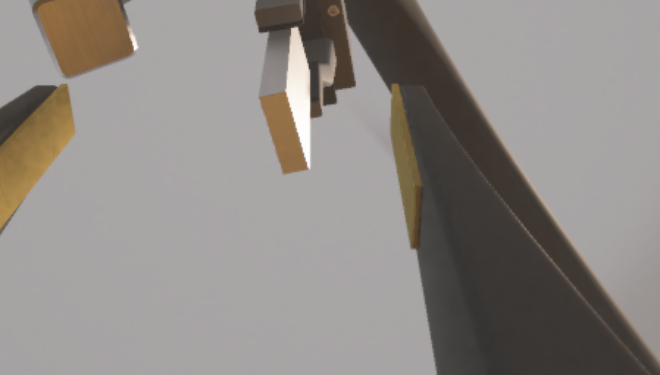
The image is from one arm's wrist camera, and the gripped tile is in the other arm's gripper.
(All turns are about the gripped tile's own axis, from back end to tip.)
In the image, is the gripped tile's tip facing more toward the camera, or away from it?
Toward
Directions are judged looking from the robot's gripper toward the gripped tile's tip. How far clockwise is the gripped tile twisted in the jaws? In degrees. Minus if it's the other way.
+3
